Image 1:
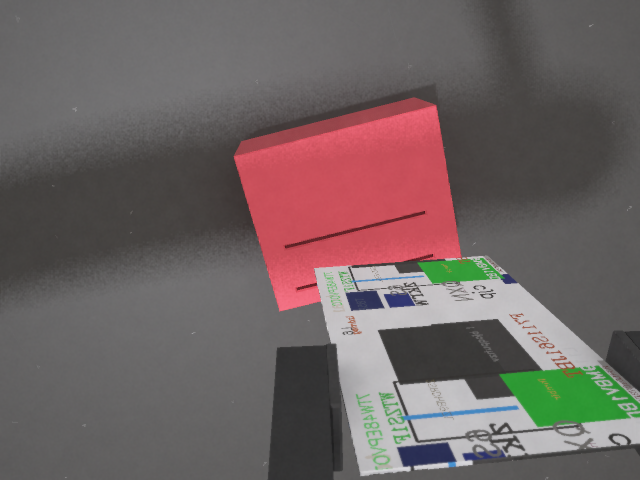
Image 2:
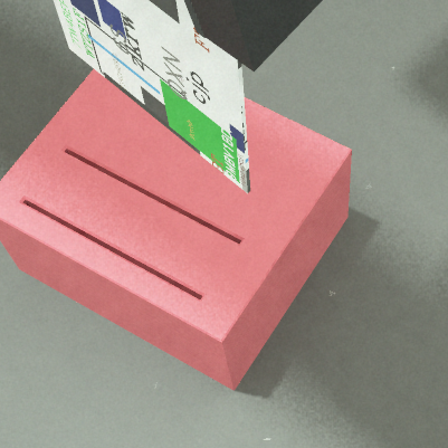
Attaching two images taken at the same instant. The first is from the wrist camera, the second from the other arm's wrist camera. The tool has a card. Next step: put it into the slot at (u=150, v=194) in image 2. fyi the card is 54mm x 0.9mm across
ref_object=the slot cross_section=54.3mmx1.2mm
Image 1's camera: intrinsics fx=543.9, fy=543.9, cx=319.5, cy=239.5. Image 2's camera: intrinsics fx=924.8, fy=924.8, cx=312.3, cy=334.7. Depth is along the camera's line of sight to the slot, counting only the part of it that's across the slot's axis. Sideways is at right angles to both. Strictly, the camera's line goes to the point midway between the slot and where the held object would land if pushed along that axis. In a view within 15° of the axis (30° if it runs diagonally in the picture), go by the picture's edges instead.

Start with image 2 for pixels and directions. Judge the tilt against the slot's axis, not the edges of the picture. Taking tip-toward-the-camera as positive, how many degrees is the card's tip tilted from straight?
-2 degrees

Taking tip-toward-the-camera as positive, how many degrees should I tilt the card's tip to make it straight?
2 degrees

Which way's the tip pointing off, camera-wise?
Away from the camera.

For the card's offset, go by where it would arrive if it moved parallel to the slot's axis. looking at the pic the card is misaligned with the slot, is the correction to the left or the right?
to the left

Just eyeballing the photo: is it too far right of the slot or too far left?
It's too far right.

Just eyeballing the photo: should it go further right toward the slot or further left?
It should go further left.

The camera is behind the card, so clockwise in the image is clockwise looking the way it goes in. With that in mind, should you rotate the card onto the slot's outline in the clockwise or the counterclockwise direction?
Rotate it in the counterclockwise direction.

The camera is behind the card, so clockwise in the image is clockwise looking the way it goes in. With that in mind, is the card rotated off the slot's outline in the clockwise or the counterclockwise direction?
It's rotated off in the clockwise direction.

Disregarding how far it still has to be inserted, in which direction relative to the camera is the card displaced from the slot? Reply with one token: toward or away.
toward
